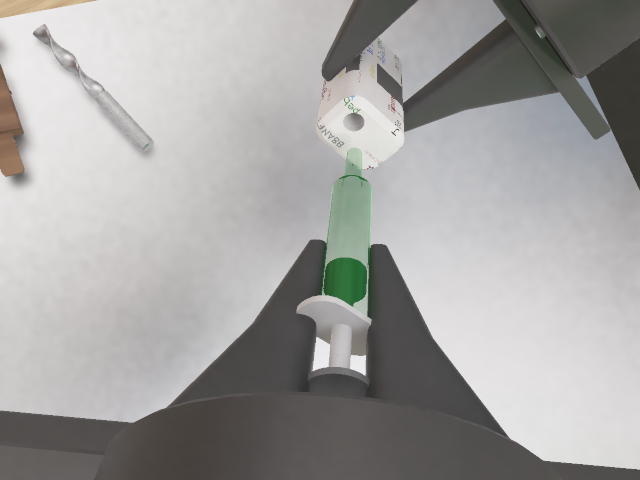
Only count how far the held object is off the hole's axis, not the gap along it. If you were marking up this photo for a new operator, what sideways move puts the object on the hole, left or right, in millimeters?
Left, 1.0 mm

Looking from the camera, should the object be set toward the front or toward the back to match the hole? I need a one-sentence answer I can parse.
It should be set toward the front.

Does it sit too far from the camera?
Yes.

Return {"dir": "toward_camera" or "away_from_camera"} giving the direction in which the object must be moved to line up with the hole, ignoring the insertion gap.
{"dir": "toward_camera"}
